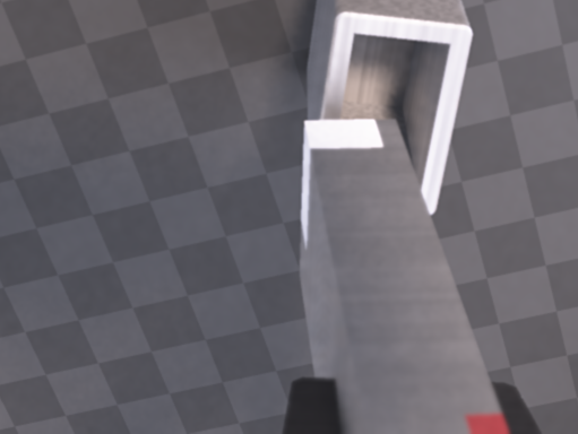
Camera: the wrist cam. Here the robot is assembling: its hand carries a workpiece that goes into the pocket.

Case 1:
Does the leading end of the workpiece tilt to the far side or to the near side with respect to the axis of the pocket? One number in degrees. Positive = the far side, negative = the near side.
1
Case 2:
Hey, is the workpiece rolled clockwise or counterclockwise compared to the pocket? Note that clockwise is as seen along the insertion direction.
counterclockwise
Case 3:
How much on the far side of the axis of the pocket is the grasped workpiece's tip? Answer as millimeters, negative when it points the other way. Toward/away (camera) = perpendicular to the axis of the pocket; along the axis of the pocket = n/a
8.9
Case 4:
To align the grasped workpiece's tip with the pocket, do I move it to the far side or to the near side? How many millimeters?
near side, 8.9 mm
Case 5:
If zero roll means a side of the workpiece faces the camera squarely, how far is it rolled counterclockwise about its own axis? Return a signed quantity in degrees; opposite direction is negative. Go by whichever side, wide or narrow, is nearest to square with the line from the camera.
-14
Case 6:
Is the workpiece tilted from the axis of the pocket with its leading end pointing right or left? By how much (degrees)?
left, 5 degrees
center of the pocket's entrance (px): [387, 119]
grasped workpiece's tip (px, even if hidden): [345, 197]
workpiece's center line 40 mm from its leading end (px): [390, 384]
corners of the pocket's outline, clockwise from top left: [353, 32], [450, 43], [419, 201], [328, 191]
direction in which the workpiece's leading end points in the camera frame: [-0.07, -0.38, 0.92]
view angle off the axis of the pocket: 30 degrees
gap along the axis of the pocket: 6.3 mm
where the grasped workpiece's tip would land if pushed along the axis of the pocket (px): [344, 173]
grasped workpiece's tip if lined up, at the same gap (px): [391, 141]
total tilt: 5 degrees
